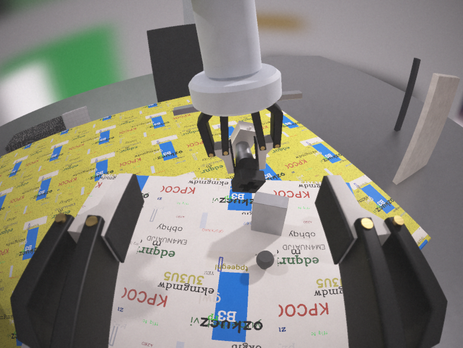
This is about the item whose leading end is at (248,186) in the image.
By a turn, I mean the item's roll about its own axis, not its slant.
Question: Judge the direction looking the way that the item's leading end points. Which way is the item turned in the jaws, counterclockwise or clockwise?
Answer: counterclockwise

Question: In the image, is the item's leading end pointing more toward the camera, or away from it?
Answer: toward
